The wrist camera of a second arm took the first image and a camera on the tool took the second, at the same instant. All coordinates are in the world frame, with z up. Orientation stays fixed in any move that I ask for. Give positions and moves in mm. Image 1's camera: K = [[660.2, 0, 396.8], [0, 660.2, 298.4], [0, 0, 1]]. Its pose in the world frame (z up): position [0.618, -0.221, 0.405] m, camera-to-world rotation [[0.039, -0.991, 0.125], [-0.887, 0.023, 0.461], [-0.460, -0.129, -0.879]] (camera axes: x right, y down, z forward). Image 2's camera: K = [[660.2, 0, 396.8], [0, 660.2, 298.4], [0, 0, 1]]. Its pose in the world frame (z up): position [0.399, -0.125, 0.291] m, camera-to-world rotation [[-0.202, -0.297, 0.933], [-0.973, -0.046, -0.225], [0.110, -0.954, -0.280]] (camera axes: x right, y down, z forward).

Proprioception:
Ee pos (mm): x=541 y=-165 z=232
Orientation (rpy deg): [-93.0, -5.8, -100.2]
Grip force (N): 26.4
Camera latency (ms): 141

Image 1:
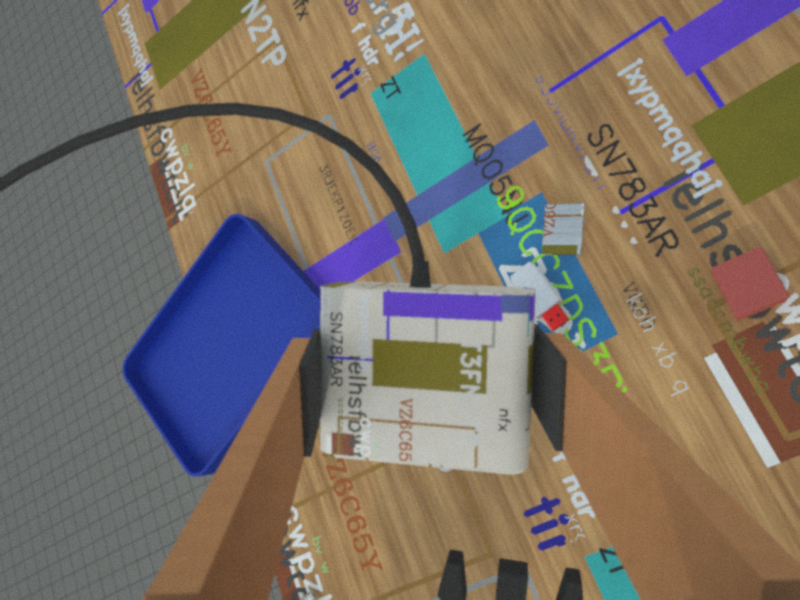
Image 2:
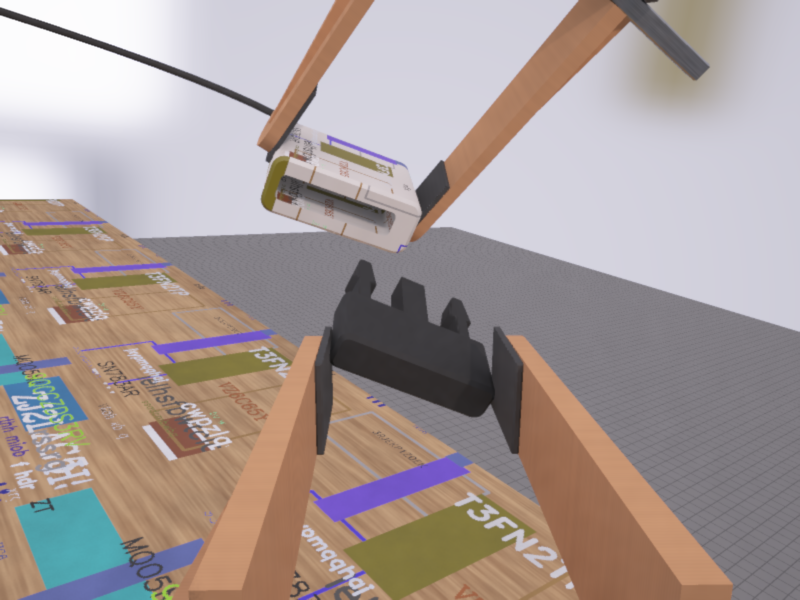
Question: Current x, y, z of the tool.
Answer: x=541 y=-165 z=232
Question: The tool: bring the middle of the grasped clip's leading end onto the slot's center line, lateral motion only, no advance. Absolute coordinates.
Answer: x=540 y=-144 z=244
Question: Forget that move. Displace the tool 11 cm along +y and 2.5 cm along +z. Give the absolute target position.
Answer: x=541 y=-55 z=257
